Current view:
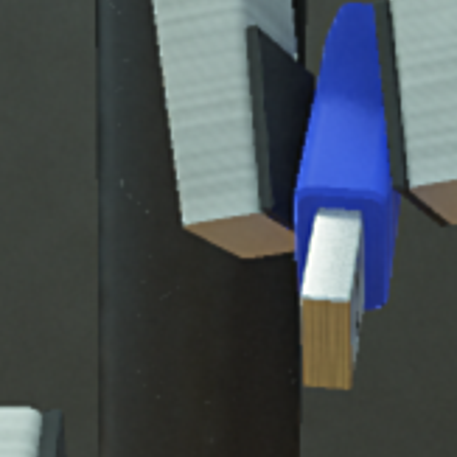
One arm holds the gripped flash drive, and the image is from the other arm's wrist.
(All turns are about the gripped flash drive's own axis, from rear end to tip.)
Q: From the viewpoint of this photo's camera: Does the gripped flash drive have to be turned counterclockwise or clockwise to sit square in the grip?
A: Counterclockwise
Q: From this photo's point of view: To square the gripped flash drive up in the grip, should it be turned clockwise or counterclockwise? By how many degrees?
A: Counterclockwise, 17 degrees
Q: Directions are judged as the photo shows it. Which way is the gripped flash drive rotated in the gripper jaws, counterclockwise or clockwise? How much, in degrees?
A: Clockwise, 17 degrees
